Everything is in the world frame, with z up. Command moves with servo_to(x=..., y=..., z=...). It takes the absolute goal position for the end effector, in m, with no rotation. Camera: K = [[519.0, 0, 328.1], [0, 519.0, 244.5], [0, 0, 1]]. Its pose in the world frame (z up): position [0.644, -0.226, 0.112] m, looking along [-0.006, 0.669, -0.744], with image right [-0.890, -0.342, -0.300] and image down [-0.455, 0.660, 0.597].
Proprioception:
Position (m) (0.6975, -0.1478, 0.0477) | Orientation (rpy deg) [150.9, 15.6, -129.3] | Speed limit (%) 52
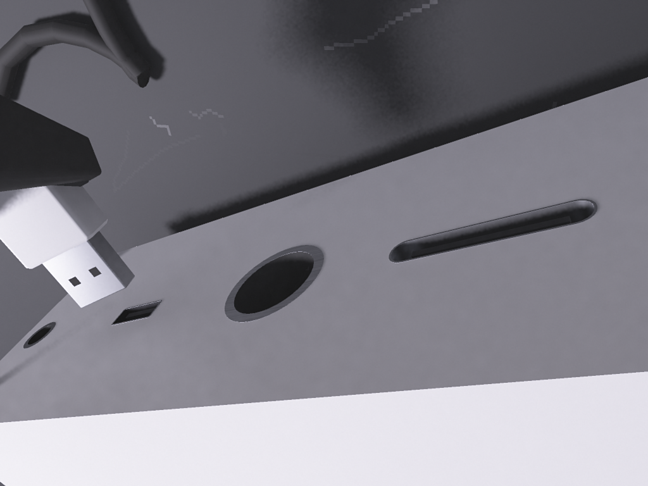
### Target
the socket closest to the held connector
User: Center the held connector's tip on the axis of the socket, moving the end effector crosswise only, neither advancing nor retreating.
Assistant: servo_to(x=0.6984, y=-0.1467, z=0.0450)
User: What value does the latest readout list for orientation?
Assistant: [150.9, 15.6, -129.3]
